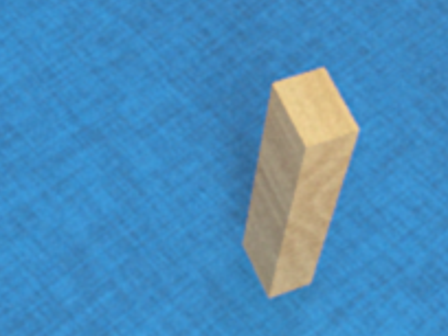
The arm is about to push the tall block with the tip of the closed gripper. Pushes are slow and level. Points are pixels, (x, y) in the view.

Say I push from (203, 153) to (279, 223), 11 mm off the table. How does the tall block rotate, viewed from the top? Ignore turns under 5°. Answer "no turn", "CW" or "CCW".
CW
